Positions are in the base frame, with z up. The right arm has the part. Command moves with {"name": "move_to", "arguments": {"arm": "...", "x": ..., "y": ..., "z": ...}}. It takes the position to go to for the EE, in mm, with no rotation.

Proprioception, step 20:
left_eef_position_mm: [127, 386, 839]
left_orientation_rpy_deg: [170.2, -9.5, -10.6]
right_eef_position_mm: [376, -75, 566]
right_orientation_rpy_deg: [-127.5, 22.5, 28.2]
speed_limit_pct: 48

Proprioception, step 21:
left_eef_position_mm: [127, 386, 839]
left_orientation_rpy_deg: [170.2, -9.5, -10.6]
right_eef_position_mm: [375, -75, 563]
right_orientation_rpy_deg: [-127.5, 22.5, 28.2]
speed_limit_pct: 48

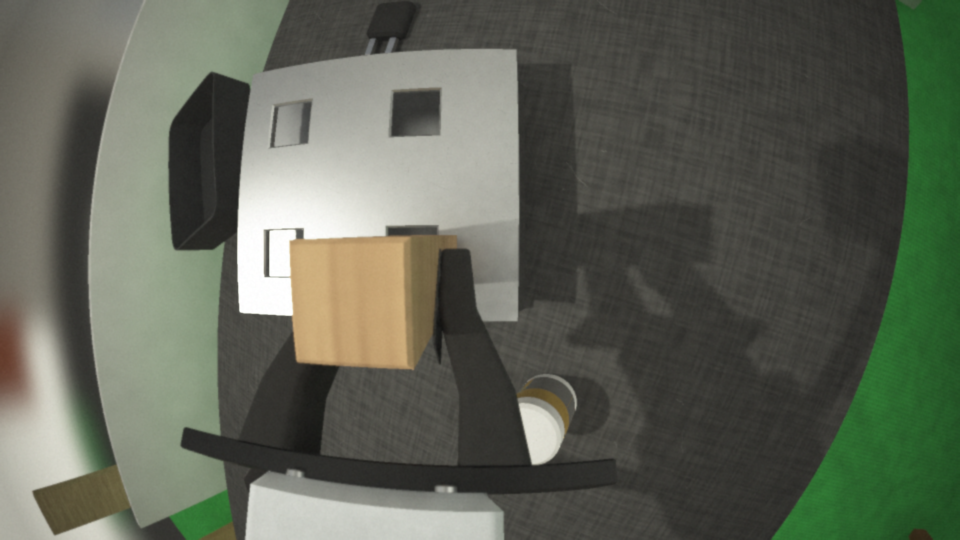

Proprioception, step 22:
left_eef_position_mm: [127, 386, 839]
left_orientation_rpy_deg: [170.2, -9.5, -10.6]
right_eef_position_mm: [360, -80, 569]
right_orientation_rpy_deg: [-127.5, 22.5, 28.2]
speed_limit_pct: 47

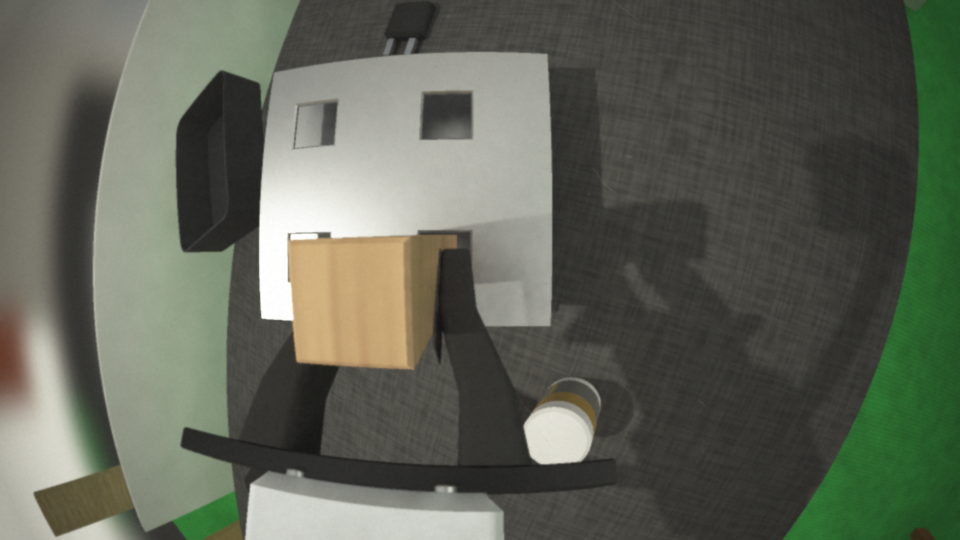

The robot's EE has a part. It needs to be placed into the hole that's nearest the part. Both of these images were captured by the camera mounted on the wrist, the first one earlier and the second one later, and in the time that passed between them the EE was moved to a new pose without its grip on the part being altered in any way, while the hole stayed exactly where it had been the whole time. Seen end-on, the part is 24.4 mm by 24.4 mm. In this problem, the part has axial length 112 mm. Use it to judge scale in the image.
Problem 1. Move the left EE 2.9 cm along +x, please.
{"name": "move_to", "arguments": {"arm": "left", "x": 156, "y": 386, "z": 839}}
